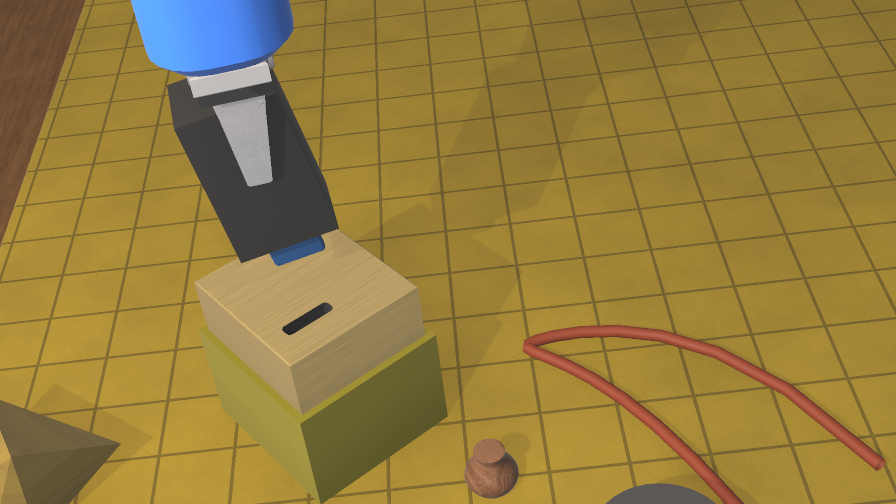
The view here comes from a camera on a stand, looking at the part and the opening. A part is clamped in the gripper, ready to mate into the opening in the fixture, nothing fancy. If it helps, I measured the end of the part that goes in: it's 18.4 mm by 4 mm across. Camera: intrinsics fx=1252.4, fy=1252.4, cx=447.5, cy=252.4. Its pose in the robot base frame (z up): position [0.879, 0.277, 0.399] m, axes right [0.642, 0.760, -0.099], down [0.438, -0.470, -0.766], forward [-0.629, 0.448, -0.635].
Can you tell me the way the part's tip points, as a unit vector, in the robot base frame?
[-0.03, 0.20, -0.98]

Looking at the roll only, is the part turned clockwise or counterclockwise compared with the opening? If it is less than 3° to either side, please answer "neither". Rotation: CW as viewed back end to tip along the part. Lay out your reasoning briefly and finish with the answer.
Across its tip, its midline runs from [276, 262] to [324, 245]
Matched to the opening, that would run from [280, 270] to [319, 238]
So it's rolled about 27° clockwise
So: clockwise

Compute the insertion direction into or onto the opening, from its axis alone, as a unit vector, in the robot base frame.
[0.00, 0.00, -1.00]

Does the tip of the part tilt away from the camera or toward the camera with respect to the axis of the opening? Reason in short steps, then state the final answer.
Tip at [300, 254]
30 mm back along its center line: [271, 195]
If it were straight, that would be at [284, 184]
The difference has a component of 6.3 px toward the camera
At about 1.77 px/mm, that's 6.3 / 1.77 = 3.6 mm
Its back end leans asin(3.6 / 30) = 7° that way, so its tip points away from the camera
So: away

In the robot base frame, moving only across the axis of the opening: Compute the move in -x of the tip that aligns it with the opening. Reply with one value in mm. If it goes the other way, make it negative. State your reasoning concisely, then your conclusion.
Move right ≈ -2.5 mm, along [0.45, 0.89, 0.00]
Move away from the camera ≈ 0.0 mm, along [-0.89, 0.45, 0.00]
x: -2.5 × 0.45 + 0.0 × -0.89 = -1.1 mm
So: 1.1

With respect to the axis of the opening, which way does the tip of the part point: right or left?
right

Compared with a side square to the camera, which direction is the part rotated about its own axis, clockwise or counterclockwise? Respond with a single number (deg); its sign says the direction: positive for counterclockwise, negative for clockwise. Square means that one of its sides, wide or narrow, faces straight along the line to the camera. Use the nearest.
-9

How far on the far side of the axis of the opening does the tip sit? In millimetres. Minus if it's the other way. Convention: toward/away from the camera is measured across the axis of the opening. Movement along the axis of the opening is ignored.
0.0
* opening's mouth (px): [307, 318]
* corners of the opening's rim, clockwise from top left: [280, 328], [325, 301], [334, 308], [289, 336]
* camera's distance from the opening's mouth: 45.2 cm
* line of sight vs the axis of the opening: 49°
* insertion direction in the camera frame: [0.10, 0.77, 0.63]
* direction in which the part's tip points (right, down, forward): [0.23, 0.64, 0.73]
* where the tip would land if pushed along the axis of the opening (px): [314, 316]
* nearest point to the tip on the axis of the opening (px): [293, 256]
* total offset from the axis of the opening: 2.5 mm
